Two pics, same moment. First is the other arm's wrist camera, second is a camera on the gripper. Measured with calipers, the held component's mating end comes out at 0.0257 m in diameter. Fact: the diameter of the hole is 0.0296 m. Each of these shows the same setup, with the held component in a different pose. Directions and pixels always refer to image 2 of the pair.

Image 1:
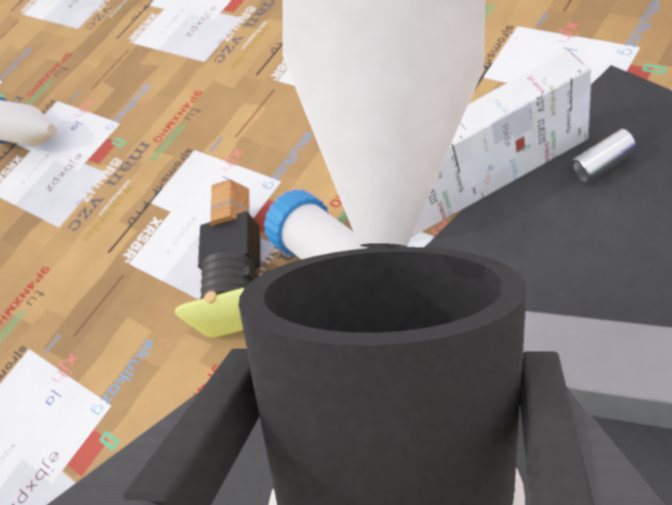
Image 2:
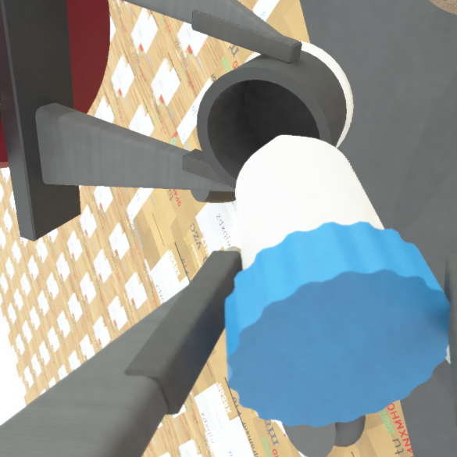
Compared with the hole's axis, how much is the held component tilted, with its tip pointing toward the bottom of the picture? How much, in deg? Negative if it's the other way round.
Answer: -6.4
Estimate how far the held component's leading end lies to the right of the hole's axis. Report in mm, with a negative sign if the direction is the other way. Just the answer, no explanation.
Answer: +6
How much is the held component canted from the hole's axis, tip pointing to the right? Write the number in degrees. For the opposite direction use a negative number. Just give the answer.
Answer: -20.8

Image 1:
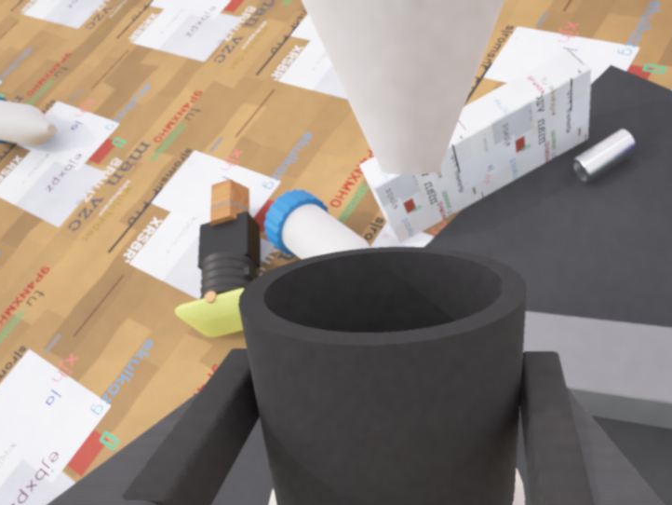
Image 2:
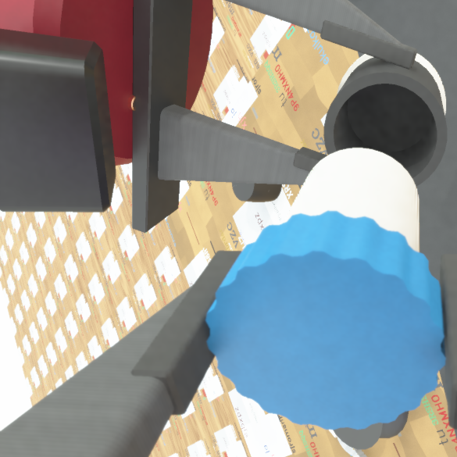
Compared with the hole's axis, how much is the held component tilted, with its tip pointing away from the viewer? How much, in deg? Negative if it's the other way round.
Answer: 0.0
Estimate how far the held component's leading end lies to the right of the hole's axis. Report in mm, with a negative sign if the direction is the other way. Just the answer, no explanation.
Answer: -2
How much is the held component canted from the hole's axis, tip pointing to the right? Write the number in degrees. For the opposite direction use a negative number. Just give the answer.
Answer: 0.0

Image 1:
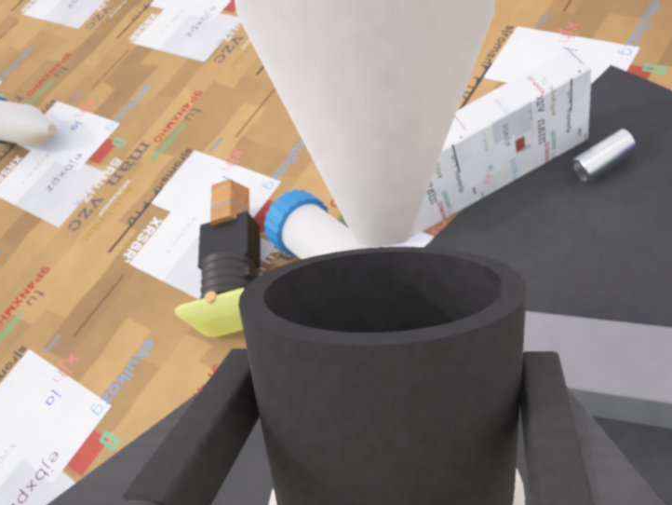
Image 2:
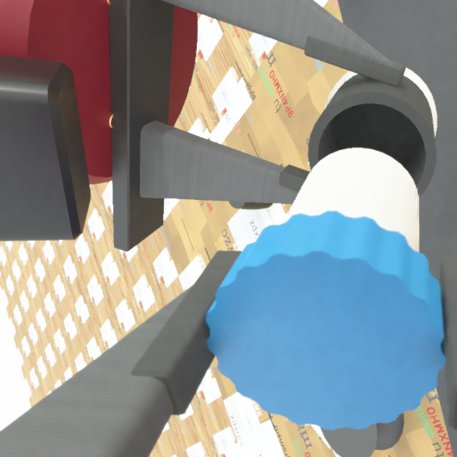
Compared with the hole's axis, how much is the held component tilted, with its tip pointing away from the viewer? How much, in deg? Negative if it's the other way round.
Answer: 0.0
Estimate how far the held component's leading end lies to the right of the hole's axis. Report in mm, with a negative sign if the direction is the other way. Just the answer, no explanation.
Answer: 0
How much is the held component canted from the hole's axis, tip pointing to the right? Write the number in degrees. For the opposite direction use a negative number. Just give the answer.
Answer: 0.0
